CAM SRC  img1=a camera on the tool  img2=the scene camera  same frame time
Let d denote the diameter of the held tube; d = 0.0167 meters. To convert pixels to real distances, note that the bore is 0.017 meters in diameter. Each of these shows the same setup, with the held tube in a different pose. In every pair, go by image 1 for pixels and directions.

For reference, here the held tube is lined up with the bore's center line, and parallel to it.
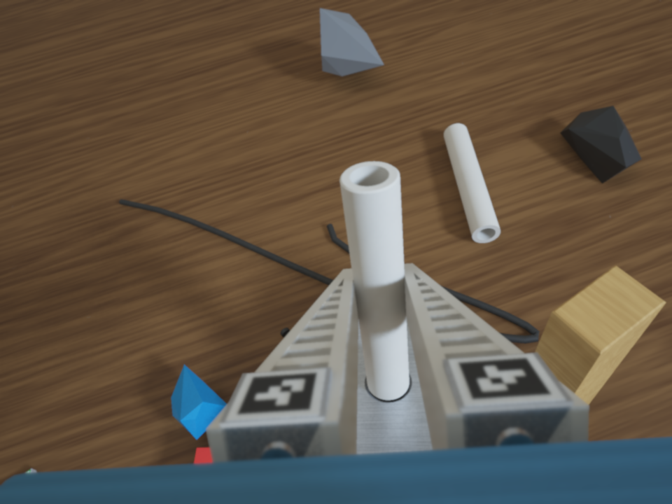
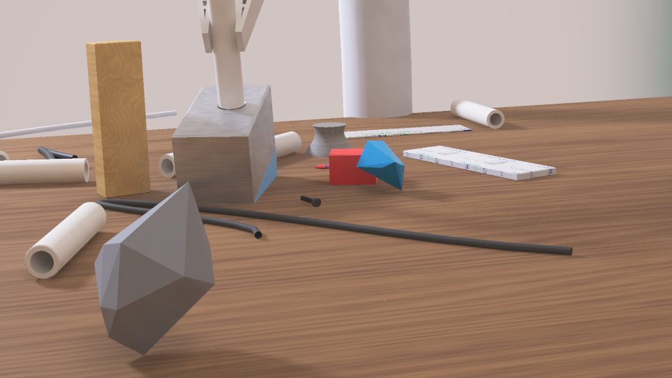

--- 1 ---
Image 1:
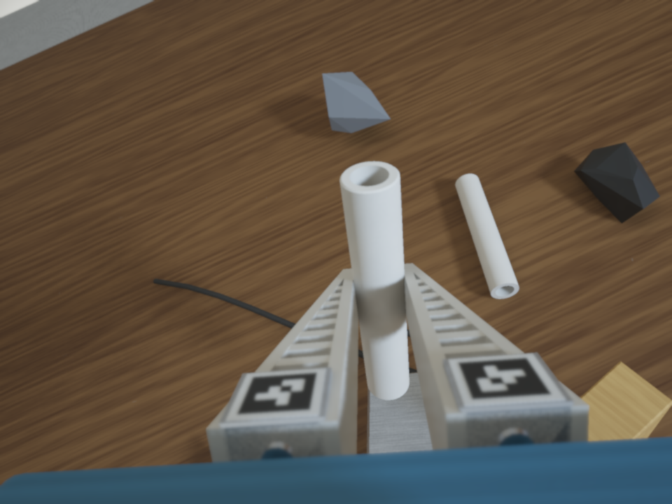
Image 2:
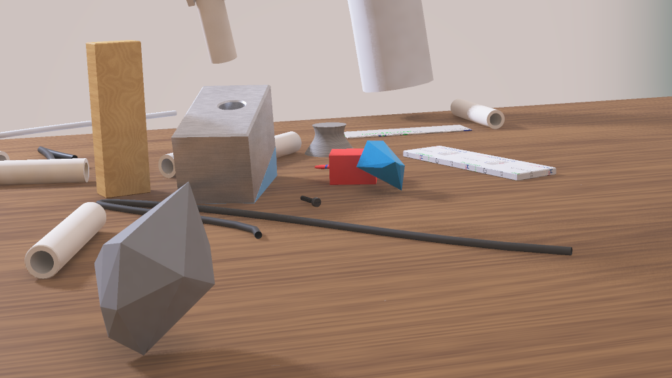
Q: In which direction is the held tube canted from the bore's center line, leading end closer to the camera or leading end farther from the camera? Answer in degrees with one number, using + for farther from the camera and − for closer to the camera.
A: 2.0
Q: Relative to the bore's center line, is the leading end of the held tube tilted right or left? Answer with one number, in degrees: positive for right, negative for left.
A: -7.4

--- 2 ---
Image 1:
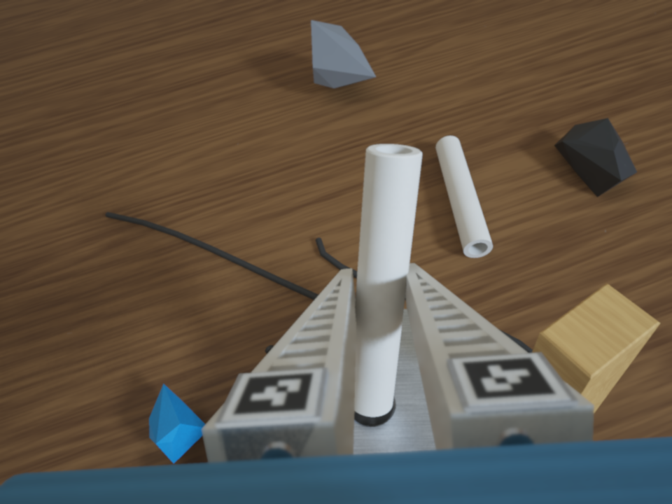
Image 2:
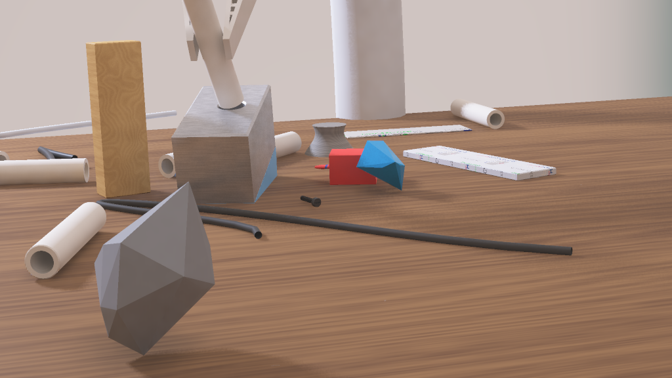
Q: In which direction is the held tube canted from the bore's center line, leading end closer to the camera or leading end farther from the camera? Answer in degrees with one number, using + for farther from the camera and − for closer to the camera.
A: -13.3
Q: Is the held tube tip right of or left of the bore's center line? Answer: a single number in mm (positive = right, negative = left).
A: 0
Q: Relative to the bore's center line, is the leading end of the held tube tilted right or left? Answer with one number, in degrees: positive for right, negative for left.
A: -10.1

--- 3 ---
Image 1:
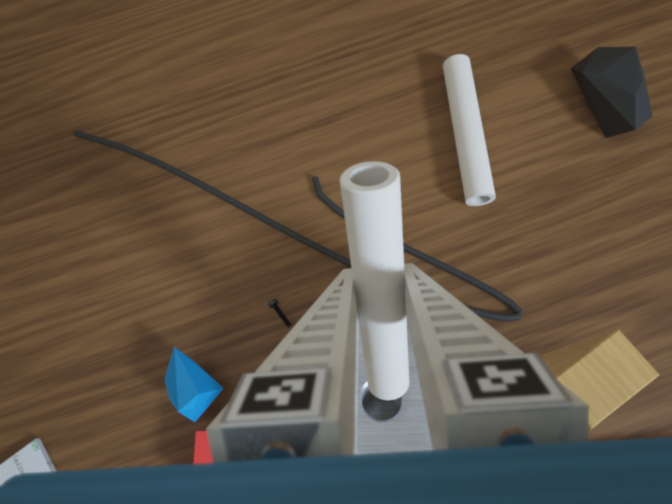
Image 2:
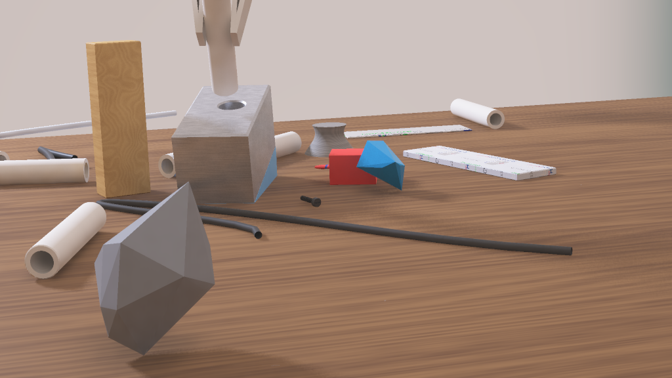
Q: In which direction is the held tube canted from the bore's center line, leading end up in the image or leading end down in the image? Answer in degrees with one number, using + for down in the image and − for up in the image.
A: 19.3
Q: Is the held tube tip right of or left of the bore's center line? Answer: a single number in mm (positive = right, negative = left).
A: 2
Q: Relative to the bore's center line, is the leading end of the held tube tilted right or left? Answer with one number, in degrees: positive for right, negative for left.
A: 3.6

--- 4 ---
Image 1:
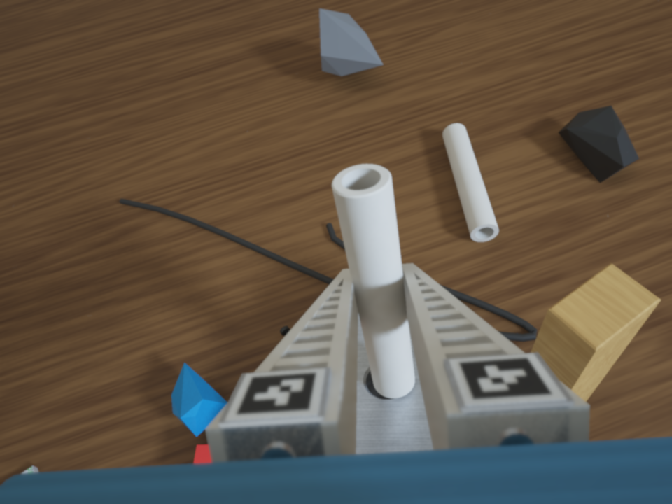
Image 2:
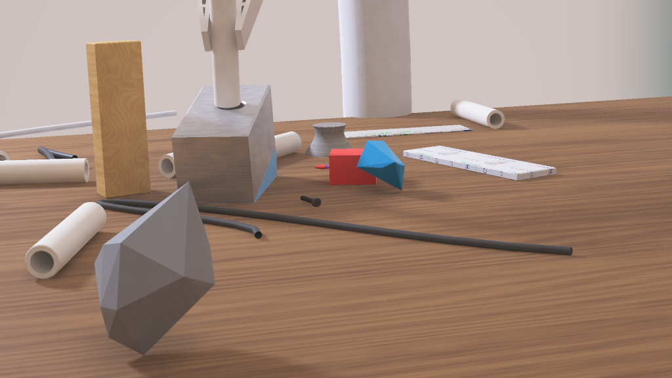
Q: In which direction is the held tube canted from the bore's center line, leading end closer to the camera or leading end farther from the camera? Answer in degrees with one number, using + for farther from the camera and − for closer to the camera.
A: 1.1
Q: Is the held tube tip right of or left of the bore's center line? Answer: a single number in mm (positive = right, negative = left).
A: 3
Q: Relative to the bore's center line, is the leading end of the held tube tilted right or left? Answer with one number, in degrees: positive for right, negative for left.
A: 2.8

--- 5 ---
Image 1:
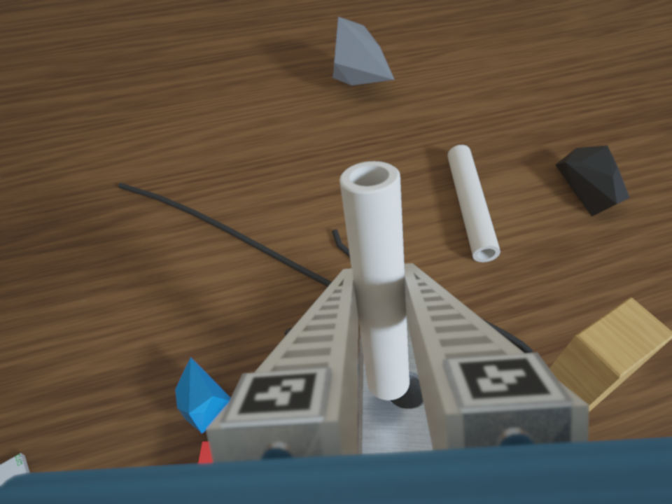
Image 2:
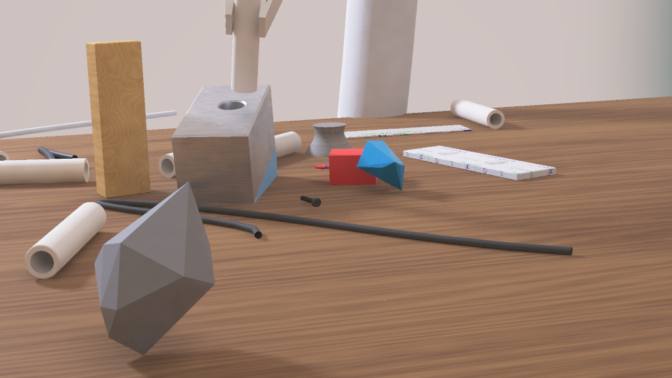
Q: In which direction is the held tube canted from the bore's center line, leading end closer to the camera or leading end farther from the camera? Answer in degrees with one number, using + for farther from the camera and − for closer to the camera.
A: 1.8
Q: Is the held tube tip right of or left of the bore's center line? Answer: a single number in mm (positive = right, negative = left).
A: -8
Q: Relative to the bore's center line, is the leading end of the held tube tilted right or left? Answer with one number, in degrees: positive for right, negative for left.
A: 7.2
